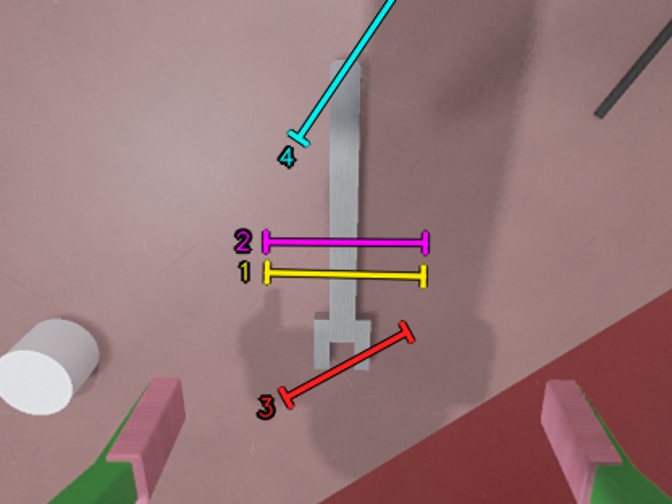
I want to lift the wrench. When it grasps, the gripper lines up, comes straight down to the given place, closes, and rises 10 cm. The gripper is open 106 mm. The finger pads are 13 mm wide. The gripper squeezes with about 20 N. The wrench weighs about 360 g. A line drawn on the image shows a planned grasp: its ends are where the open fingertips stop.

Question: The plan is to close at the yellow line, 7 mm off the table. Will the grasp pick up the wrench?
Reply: Yes.
